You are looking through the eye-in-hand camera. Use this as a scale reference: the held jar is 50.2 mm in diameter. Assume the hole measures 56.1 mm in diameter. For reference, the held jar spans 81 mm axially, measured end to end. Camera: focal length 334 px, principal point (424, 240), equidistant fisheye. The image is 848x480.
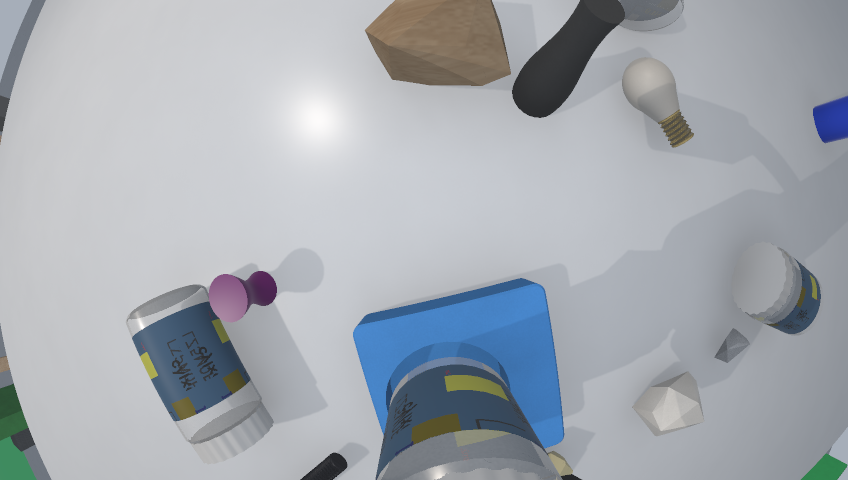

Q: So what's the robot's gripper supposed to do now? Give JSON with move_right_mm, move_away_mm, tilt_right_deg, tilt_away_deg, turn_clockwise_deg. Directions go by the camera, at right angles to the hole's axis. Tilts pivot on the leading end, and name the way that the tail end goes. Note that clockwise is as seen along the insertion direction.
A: {"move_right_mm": -0.1, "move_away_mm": 0.6, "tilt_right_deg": 0, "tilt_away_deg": 0, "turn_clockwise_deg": 0}
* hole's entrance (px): (448, 400)
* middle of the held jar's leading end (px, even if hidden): (450, 410)
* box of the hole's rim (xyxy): [386, 342, 510, 449]
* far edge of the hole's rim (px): (456, 448)
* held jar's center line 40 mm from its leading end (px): (460, 469)
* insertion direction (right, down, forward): [0.00, 0.00, 1.00]
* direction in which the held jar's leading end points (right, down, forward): [-0.01, 0.00, 1.00]
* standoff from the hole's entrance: 1.1 cm
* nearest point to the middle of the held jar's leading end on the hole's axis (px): (450, 411)
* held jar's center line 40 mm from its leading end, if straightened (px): (460, 469)
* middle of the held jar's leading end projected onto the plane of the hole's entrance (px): (448, 398)
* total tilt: 0.4°
